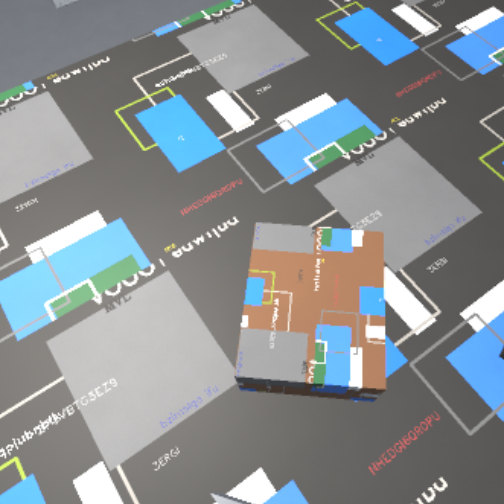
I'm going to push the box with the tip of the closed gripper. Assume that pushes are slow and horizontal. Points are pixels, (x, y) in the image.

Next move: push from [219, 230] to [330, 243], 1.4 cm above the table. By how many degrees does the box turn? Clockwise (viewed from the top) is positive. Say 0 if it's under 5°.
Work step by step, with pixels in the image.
In the image, it goes mostly right.
The center of mass is at [313, 309].
The push's line passes above the center of mass.
Pushing right, above the center of mass, turns it clockwise.
Answer: 35
